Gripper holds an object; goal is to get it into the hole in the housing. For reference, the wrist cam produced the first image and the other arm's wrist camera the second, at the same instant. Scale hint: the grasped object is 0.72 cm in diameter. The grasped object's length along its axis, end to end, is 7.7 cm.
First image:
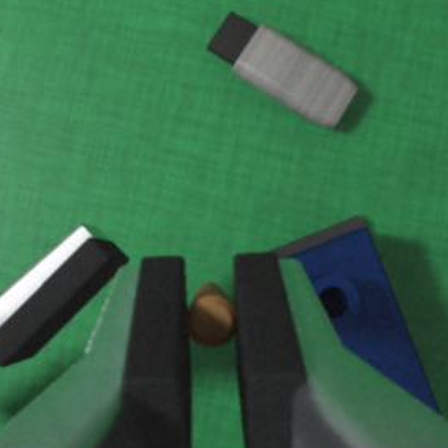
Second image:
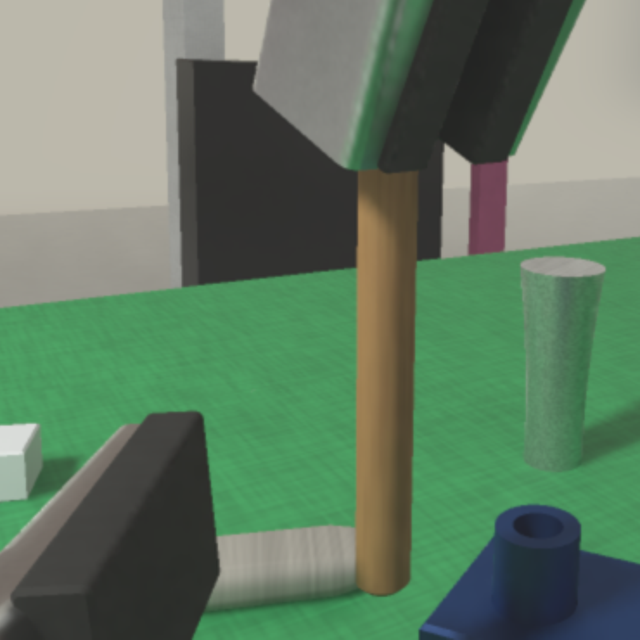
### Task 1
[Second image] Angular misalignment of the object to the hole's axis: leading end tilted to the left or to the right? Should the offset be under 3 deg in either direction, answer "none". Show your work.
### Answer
Leading end at [383, 585]
50 mm back along its center line: [387, 213]
If it were straight, that would be at [389, 213]
The difference has a component of 1.6 px to the left
At about 8.2 px/mm, that's 1.6 / 8.2 = 0.2 mm
Its back end leans asin(0.2 / 50) = 0° that way
Final answer: none

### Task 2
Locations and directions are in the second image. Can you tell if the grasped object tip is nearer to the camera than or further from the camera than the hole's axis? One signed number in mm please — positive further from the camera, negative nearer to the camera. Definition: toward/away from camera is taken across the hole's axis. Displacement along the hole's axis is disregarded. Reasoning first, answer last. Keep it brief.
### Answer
Leading end at [383, 585], hole at [538, 525]
Gap along the axis ≈ 2.1 mm
Pushed straight in, it lands at [382, 599]
Its miss has a component of 76.5 px nearer to the camera
Scale that way ≈ 3.77 px/mm
Offset = 76.5 / 3.77 = 20.3 mm
Final answer: -20.3

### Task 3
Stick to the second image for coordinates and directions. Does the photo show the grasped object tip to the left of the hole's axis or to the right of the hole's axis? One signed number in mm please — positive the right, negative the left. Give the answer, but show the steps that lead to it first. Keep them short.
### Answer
Leading end at [383, 585], hole at [538, 525]
Gap along the axis ≈ 2.1 mm
Pushed straight in, it lands at [382, 599]
Its miss has a component of 151.6 px to the left
Scale that way ≈ 6.94 px/mm
Offset = 151.6 / 6.94 = 21.8 mm
Final answer: -21.8
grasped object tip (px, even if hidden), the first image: [210, 297]
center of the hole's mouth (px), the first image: [332, 302]
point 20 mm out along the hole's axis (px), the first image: [347, 307]
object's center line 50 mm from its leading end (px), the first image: [211, 310]
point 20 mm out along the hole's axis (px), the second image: [544, 403]
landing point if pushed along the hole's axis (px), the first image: [210, 297]
